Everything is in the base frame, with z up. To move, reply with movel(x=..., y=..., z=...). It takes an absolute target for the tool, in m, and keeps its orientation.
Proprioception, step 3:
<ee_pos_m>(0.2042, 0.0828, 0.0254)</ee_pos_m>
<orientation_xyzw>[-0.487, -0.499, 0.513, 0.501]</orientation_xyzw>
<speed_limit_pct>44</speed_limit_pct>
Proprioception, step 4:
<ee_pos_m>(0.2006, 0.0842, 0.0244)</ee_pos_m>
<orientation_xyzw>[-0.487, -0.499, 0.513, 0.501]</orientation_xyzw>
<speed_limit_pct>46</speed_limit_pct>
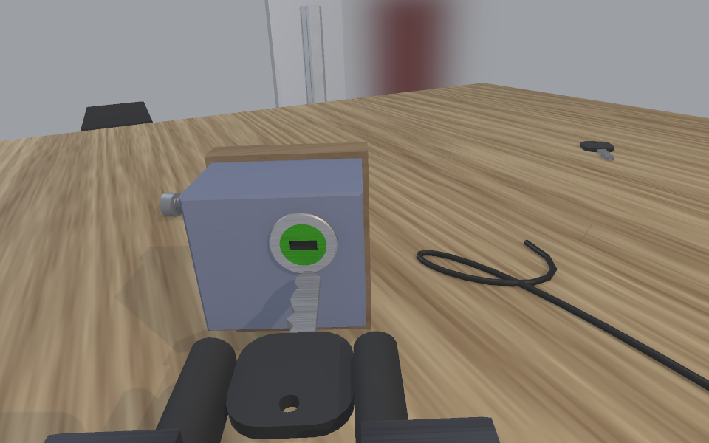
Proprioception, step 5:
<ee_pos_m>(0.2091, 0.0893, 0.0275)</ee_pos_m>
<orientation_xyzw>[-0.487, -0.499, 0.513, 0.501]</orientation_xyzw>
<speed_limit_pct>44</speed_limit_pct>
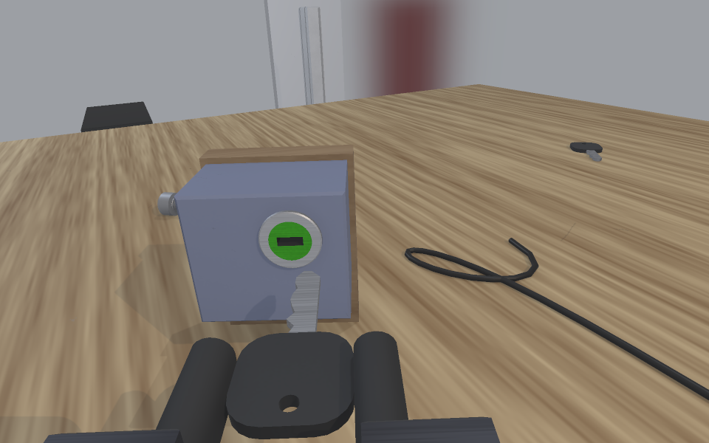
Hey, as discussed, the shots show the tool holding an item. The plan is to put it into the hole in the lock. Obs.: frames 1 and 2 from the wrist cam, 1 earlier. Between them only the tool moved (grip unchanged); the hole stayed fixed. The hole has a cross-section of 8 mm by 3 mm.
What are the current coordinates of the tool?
(0.2091, 0.0893, 0.0275)
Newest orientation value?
[-0.487, -0.499, 0.513, 0.501]
